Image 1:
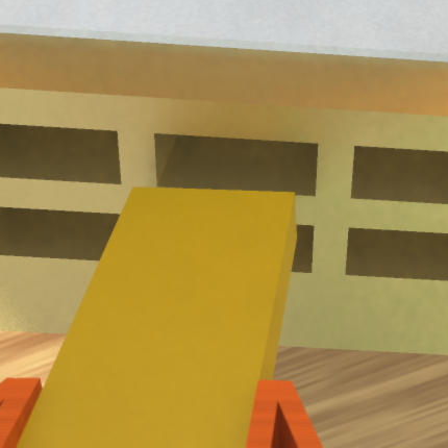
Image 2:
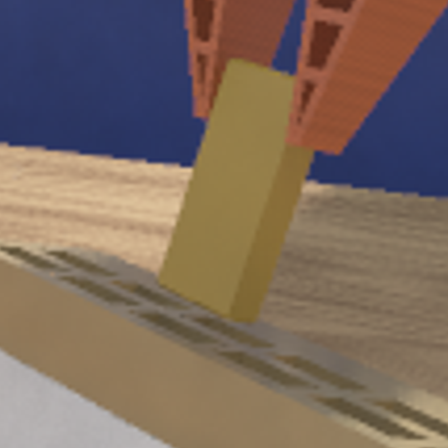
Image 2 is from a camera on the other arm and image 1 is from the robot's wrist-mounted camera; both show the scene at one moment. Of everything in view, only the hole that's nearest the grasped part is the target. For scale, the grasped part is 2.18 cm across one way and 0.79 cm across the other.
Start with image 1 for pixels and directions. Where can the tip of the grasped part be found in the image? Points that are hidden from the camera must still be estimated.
[217, 209]
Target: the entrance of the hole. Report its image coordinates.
[236, 165]
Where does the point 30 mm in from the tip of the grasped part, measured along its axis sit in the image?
[165, 378]
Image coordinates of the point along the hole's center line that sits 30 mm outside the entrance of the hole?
[200, 302]
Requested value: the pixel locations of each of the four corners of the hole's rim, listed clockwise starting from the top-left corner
[154, 133], [318, 143], [315, 196], [156, 186]
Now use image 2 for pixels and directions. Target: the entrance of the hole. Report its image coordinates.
[176, 327]
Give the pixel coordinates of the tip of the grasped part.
[204, 305]
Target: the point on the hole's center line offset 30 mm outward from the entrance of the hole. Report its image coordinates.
[211, 175]
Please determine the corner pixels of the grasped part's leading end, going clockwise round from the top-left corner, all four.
[160, 287], [183, 292], [249, 324], [226, 320]
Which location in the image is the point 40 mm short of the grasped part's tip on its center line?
[271, 105]
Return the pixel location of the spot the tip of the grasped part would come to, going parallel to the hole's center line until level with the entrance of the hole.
[198, 331]
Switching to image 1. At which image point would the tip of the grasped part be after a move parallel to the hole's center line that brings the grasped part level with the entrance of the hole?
[222, 189]
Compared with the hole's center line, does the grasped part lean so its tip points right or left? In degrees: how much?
right, 1 deg
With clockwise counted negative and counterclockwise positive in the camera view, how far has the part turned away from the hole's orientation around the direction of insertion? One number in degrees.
+3°
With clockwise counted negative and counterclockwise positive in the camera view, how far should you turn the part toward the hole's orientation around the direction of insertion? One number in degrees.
-3°
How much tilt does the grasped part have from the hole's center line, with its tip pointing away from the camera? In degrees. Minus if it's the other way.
-5
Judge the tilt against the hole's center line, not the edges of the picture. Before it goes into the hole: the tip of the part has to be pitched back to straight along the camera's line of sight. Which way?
Away from the lens
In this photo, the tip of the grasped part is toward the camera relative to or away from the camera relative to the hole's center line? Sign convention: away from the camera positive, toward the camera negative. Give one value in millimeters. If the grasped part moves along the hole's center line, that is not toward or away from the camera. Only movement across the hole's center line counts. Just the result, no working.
4
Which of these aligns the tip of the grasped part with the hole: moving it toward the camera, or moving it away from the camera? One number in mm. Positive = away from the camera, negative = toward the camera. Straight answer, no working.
-4
